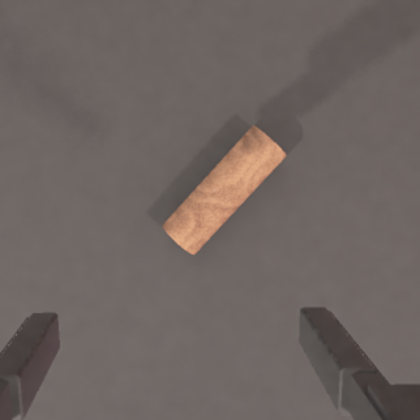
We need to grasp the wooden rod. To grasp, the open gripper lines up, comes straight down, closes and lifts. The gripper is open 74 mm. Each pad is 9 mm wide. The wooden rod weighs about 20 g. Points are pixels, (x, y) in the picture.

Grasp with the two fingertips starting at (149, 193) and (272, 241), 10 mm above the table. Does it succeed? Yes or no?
Yes
